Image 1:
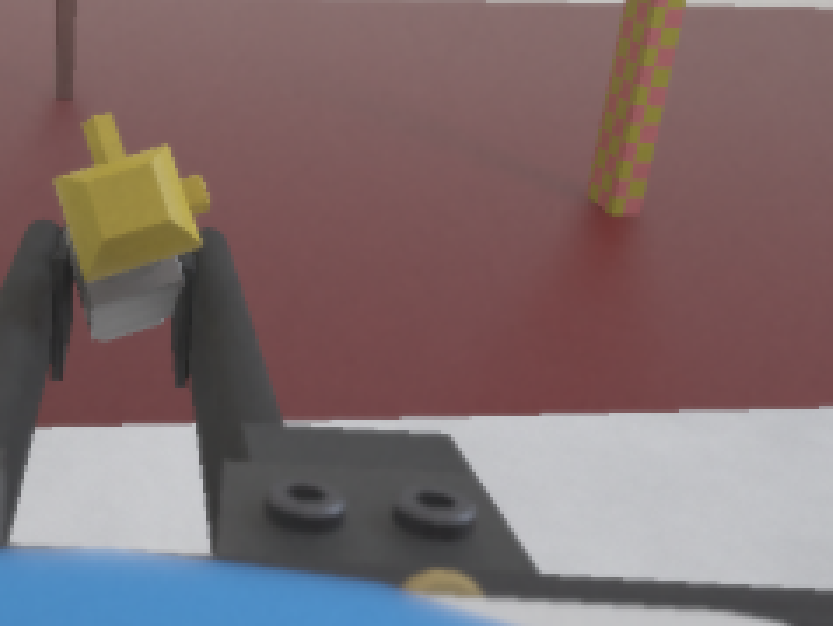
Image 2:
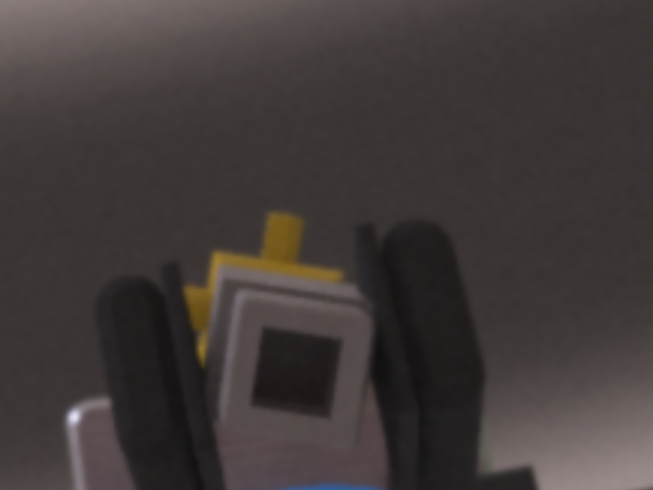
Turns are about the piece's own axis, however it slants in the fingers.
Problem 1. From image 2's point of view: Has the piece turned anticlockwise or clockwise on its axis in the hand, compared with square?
Clockwise
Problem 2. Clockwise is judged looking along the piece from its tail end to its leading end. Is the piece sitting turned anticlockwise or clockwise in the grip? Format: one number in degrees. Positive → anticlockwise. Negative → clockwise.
+20
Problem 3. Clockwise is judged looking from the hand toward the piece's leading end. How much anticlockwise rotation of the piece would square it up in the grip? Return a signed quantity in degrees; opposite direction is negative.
-20
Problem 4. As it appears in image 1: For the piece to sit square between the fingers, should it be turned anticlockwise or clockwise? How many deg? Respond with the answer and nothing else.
Clockwise, 20°
